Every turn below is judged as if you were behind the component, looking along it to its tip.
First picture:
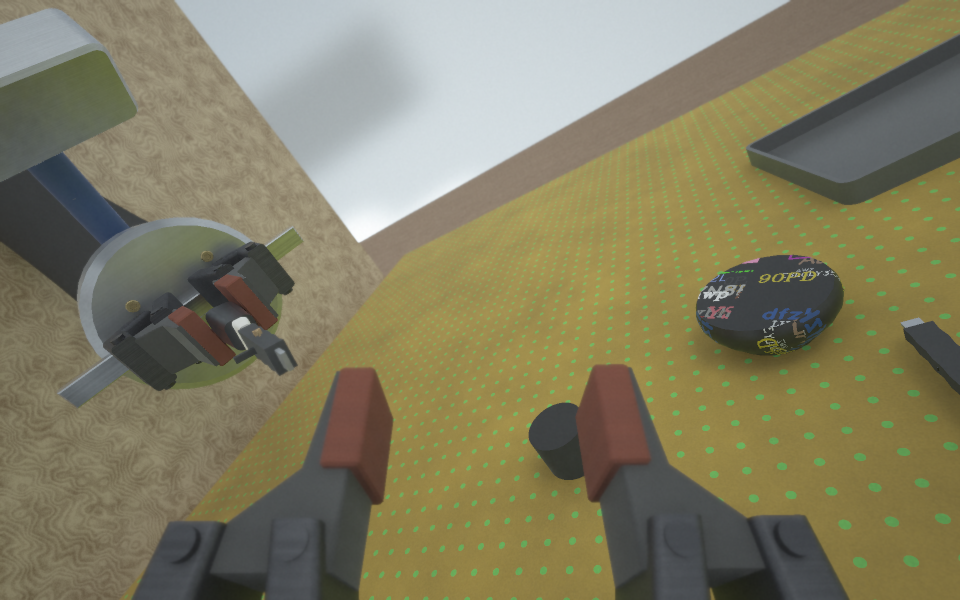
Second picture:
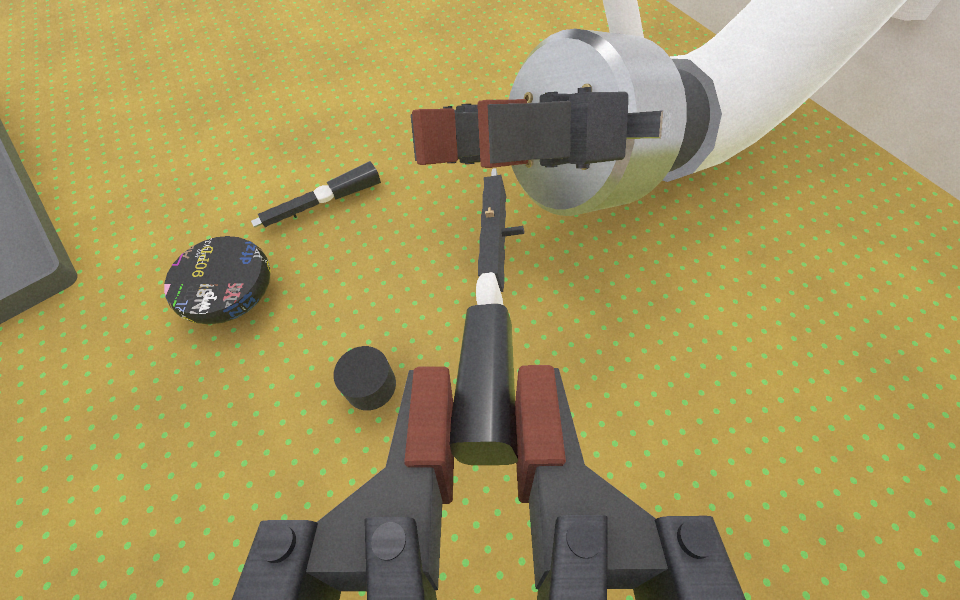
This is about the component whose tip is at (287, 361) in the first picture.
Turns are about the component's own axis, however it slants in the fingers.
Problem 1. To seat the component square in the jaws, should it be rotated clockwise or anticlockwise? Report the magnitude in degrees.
clockwise, 12°

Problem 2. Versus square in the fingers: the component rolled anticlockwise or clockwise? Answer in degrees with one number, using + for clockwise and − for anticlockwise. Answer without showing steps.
-12
